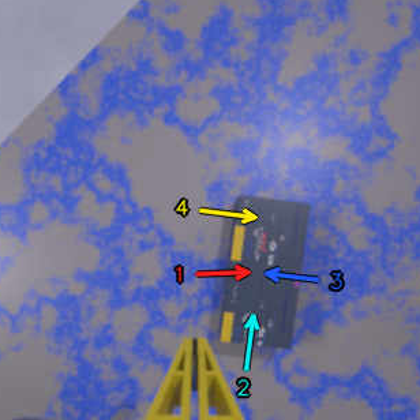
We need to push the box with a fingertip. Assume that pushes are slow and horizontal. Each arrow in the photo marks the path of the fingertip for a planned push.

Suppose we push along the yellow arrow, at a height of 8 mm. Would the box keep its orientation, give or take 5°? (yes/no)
no
